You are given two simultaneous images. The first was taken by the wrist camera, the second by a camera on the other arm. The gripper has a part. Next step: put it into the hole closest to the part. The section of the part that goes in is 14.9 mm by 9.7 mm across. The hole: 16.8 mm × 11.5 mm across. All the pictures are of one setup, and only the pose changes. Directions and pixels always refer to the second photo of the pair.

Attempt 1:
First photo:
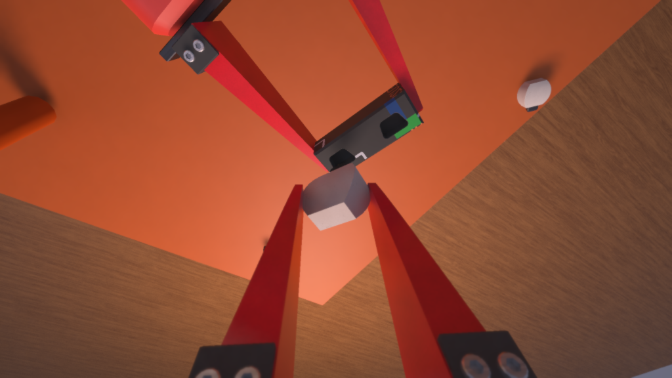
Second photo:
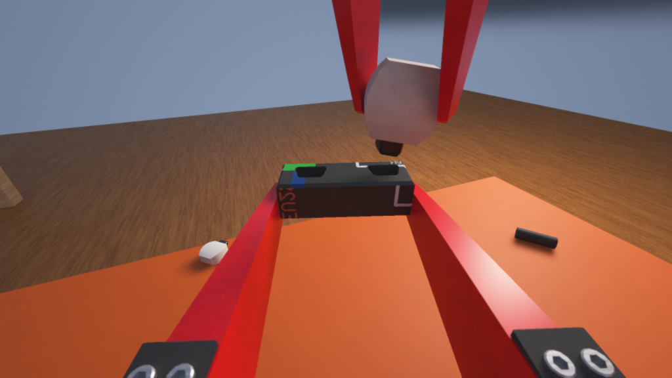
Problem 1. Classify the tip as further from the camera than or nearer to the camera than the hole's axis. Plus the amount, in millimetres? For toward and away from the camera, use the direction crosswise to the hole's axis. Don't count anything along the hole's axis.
Further, 2.9 mm
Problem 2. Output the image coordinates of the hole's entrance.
(384, 169)
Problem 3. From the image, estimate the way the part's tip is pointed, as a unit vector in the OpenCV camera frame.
[-0.14, 0.84, 0.52]

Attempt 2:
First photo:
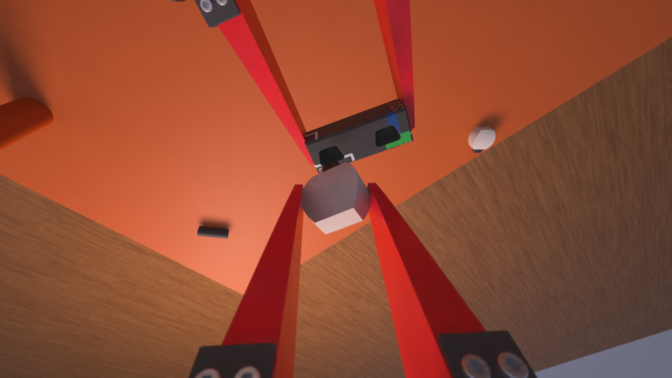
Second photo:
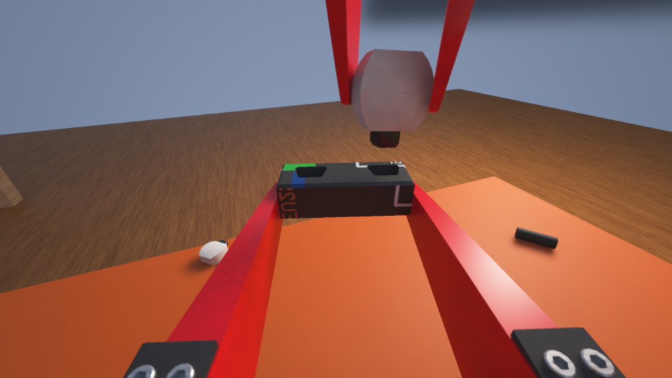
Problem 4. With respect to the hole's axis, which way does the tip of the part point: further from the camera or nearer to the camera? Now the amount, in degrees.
Nearer, 12 degrees
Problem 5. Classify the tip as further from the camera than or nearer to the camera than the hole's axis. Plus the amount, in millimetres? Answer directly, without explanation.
Further, 1.6 mm
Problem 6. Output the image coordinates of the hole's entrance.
(384, 169)
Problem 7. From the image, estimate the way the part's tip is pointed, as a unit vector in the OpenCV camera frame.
[-0.02, 0.94, 0.34]

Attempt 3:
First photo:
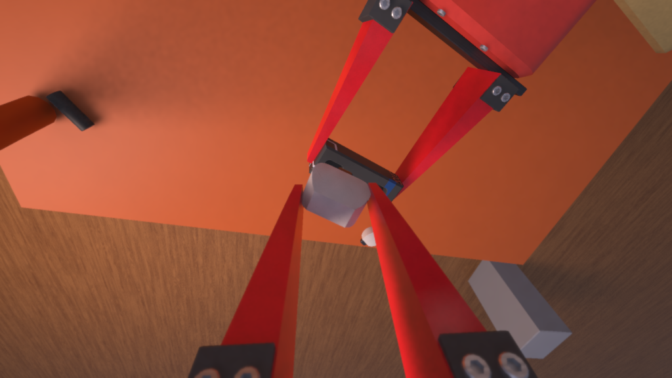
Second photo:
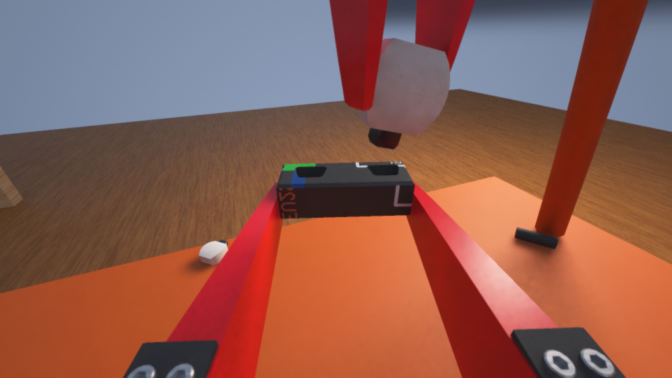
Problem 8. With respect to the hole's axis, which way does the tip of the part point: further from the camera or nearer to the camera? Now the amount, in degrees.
Nearer, 9 degrees
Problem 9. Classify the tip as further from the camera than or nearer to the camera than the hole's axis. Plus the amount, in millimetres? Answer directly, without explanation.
Nearer, 7.2 mm
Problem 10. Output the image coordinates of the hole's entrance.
(384, 169)
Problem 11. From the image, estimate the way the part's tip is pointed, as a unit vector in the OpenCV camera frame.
[-0.21, 0.88, 0.42]

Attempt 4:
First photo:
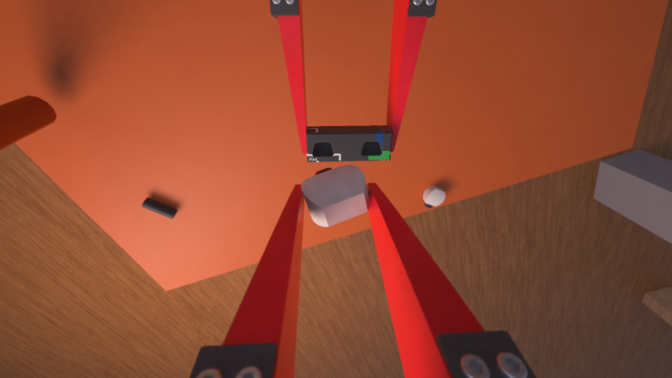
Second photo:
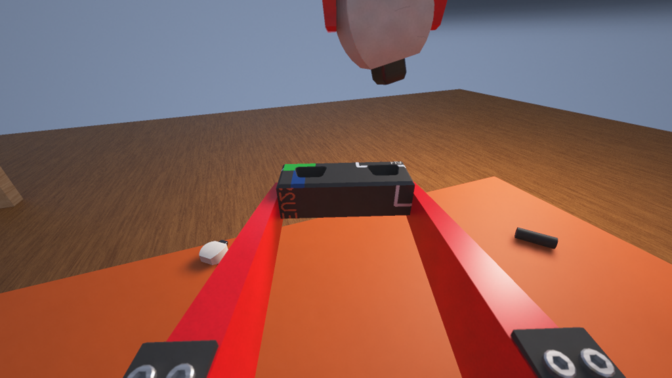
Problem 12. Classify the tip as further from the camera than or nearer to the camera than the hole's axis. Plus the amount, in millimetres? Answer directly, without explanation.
Further, 1.7 mm
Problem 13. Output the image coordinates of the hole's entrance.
(384, 169)
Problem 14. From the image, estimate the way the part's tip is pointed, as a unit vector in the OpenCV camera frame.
[0.26, 0.83, 0.50]

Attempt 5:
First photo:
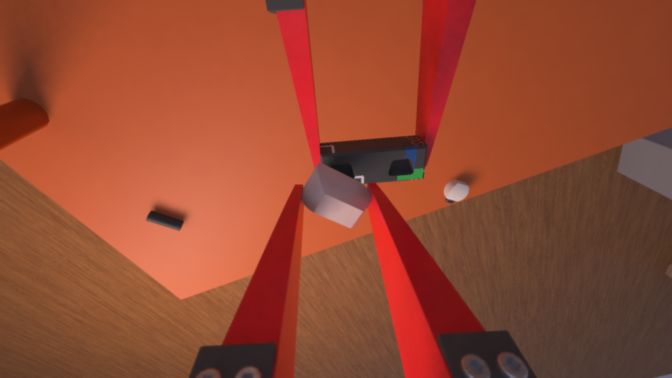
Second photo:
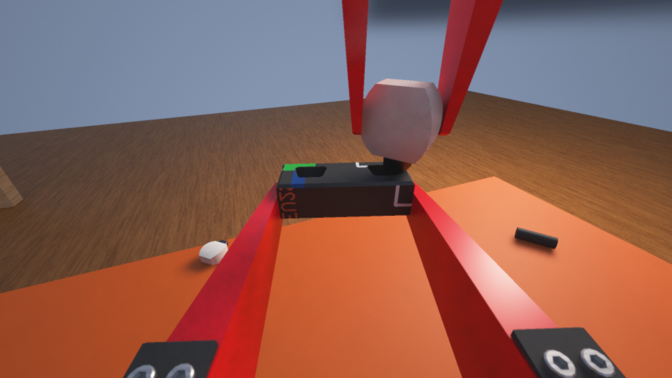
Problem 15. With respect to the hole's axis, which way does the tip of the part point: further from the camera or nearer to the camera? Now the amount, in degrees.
Further, 1 degree
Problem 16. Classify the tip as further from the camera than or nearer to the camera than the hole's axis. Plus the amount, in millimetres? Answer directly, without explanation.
Further, 1.3 mm
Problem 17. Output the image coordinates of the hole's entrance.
(384, 169)
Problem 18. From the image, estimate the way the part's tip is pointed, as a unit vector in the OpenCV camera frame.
[0.03, 0.84, 0.54]

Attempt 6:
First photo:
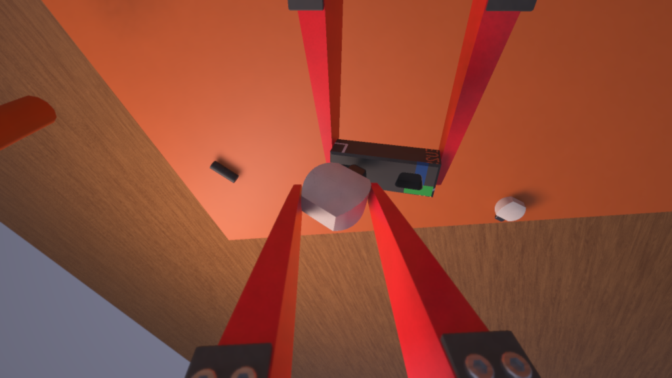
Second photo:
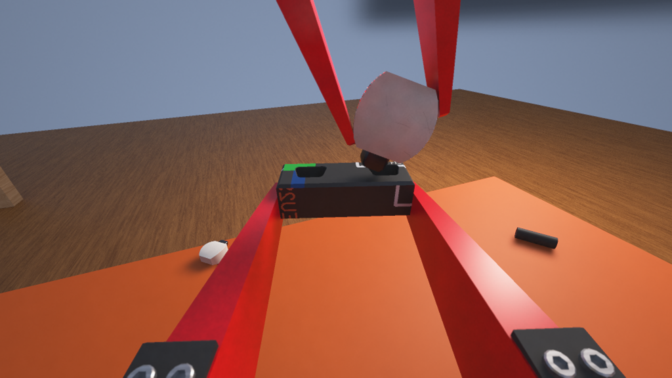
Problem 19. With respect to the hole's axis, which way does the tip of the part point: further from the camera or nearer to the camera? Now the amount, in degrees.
Nearer, 9 degrees
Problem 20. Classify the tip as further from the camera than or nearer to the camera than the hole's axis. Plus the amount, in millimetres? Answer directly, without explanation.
Nearer, 6.4 mm
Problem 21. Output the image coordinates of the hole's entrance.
(384, 169)
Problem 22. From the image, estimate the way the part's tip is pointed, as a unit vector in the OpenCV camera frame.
[-0.33, 0.85, 0.41]
